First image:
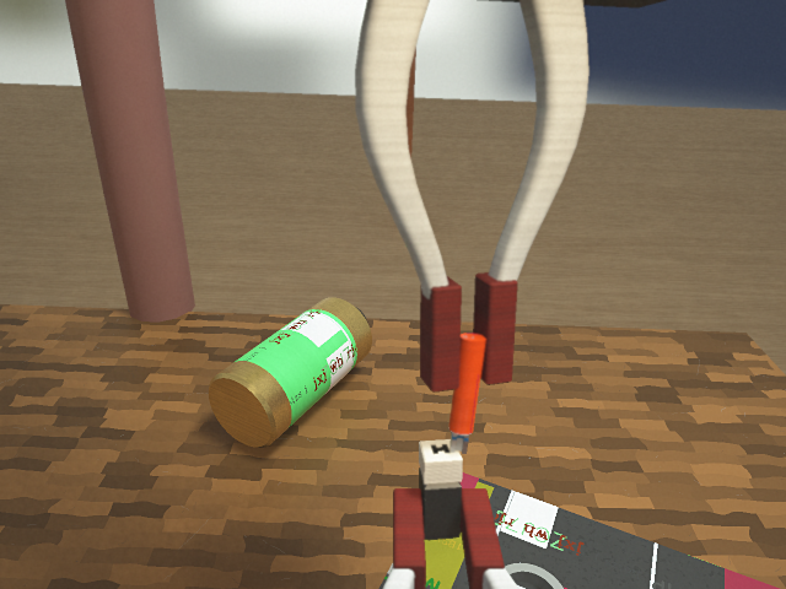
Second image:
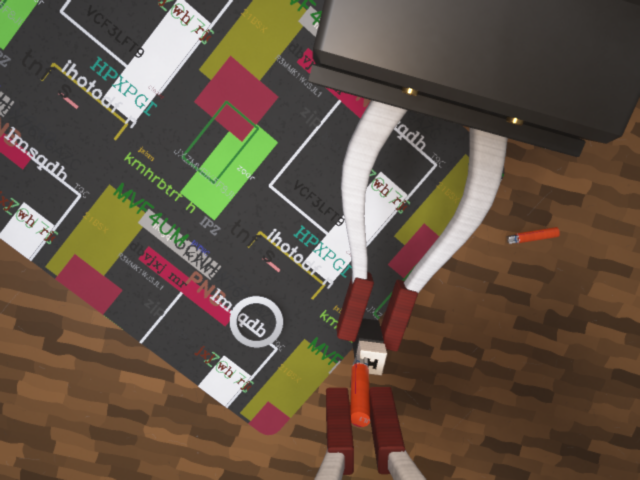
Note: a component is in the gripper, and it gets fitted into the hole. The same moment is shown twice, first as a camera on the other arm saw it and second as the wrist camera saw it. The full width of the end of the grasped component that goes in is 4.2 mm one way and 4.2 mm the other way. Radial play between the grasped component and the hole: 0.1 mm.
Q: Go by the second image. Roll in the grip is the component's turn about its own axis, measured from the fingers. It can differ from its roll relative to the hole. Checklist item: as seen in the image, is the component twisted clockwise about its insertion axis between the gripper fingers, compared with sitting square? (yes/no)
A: Yes
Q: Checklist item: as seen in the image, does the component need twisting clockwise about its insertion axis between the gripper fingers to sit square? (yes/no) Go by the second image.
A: No
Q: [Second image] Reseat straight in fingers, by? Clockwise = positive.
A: -20°
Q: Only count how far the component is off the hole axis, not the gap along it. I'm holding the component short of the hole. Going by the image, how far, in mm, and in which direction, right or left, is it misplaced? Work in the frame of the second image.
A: 4 mm, left
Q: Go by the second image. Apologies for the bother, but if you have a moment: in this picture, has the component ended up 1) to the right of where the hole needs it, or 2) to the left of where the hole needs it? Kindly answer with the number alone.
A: 2
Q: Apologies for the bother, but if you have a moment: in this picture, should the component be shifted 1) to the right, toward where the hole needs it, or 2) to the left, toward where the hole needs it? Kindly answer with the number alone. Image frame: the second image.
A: 1
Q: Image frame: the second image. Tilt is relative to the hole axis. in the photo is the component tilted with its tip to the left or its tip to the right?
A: right
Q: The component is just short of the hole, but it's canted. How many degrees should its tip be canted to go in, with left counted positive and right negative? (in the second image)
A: +5°
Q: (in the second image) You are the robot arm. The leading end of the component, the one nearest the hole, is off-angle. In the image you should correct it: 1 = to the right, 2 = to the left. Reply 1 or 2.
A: 2
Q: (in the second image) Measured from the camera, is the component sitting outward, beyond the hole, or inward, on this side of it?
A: Inward
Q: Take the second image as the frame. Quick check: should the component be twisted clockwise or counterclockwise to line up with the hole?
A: counterclockwise
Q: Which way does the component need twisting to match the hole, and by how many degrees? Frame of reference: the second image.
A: Counterclockwise, 10°
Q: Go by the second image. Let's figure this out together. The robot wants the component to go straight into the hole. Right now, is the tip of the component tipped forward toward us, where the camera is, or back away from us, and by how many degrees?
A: Back away from us, 2 degrees.
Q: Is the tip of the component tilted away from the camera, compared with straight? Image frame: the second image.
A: Yes
